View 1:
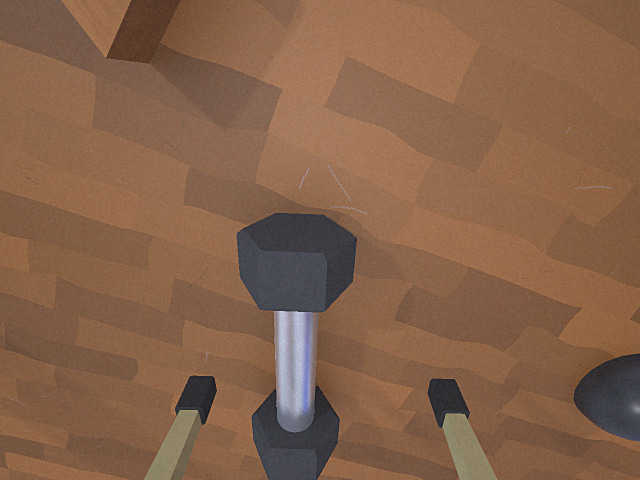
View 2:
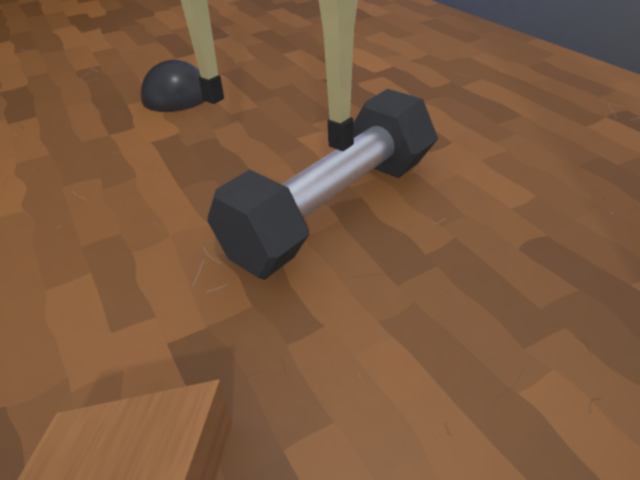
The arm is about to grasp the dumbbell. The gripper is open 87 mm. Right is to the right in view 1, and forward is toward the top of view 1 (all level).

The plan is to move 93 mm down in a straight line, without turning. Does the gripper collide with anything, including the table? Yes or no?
Yes
